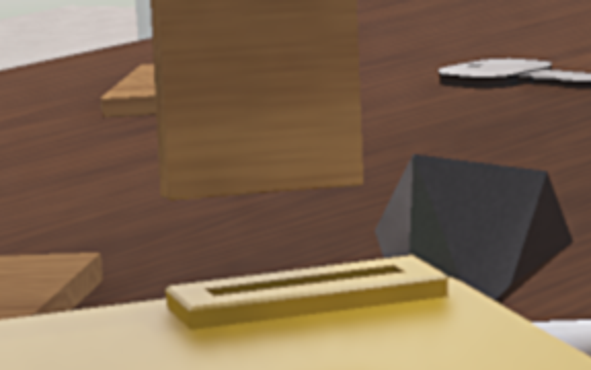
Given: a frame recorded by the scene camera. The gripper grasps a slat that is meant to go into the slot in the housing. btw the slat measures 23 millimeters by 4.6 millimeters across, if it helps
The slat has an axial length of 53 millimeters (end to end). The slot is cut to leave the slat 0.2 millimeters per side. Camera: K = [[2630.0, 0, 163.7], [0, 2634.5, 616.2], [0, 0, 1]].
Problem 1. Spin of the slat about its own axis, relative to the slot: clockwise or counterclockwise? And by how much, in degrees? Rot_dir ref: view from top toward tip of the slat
0 degrees

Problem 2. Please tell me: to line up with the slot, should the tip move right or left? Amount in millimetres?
4.3 mm right

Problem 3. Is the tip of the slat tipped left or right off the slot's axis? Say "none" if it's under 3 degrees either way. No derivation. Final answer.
none

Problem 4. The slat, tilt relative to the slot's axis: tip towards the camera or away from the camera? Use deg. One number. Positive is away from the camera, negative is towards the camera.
-5

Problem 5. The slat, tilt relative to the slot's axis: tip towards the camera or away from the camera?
towards
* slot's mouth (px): (305, 280)
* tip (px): (262, 191)
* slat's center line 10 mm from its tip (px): (258, 102)
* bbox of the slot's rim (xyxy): [203, 264, 406, 296]
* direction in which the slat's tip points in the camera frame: [0.06, 0.97, 0.26]
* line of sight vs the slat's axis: 84 degrees
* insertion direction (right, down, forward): [0.08, 0.94, 0.33]
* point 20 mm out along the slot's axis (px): (294, 107)
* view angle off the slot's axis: 78 degrees
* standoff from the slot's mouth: 10.8 mm
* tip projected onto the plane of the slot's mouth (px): (268, 283)
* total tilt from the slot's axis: 5 degrees
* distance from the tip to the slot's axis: 4.3 mm
